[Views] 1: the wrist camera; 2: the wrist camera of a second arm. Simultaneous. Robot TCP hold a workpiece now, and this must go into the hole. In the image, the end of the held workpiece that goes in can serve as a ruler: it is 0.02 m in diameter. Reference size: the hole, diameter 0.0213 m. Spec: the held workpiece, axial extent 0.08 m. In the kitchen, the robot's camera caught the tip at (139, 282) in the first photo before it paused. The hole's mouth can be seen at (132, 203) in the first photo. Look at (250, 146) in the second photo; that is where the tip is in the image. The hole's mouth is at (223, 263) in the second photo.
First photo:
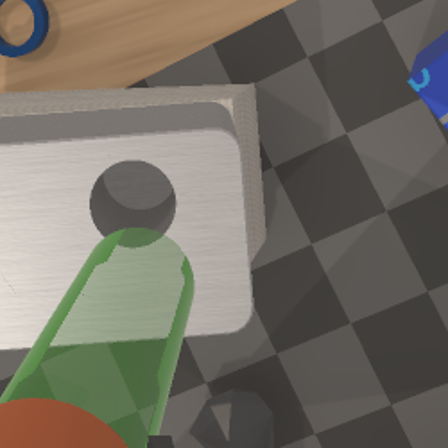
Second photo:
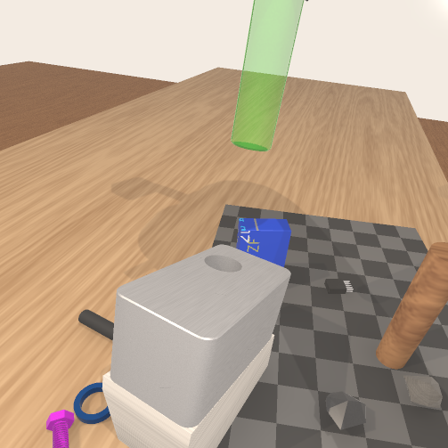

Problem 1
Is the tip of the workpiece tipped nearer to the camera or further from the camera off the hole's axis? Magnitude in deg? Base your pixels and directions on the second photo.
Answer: Further, 6.1°
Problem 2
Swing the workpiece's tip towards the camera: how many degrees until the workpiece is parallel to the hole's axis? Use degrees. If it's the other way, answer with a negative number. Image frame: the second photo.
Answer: 6.1
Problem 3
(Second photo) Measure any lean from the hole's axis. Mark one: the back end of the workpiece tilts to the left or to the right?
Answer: left
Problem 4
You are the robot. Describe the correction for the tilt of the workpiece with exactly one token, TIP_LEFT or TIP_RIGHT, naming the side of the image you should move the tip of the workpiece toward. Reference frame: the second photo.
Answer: TIP_LEFT
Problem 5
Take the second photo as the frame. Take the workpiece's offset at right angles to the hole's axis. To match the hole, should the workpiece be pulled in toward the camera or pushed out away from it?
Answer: Pulled in
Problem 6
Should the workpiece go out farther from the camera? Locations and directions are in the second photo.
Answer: No
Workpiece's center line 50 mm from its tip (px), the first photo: (75, 430)
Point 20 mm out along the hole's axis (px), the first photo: (127, 226)
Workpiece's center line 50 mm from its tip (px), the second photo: (274, 21)
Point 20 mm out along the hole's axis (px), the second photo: (230, 229)
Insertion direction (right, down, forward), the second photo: [-0.21, 0.89, 0.41]
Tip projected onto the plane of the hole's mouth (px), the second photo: (225, 260)
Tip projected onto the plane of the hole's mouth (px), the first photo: (152, 196)
